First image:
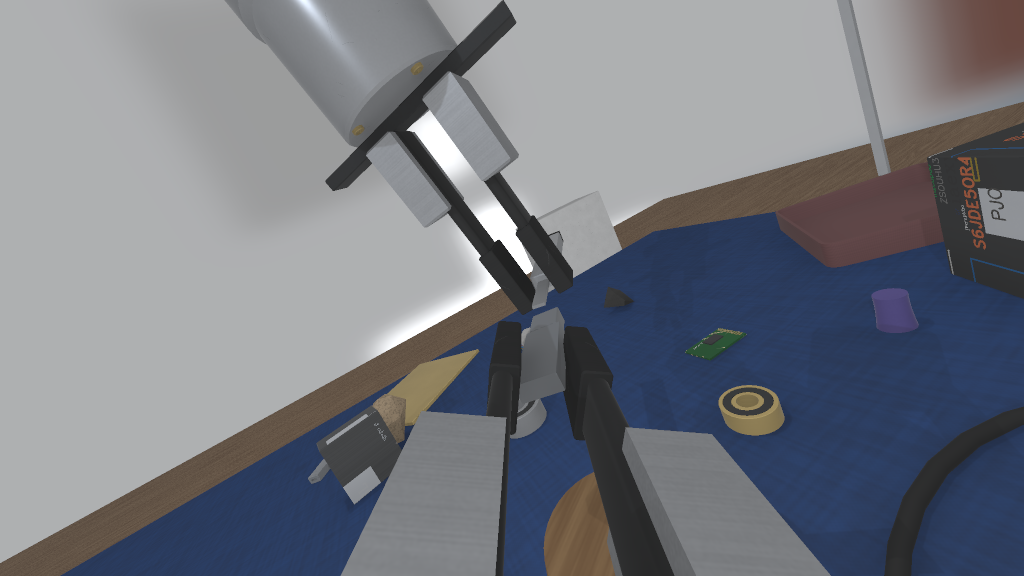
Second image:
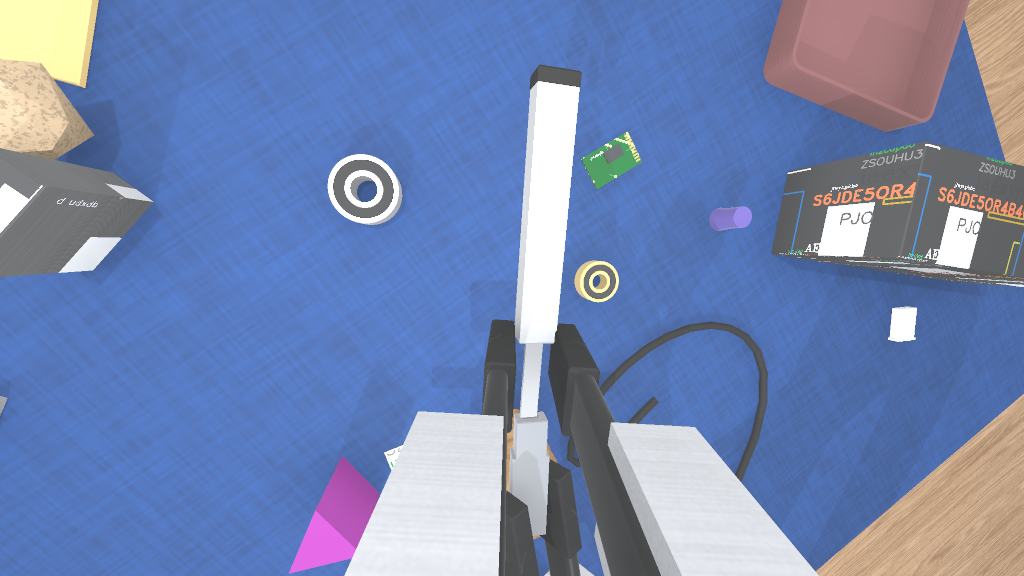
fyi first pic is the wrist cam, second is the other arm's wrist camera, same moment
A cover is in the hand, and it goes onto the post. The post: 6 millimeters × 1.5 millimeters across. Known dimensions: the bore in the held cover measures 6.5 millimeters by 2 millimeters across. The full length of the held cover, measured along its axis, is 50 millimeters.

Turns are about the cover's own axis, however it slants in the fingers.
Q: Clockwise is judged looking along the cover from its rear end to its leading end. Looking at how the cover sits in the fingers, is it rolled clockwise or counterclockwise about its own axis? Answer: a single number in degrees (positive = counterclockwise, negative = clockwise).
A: 31
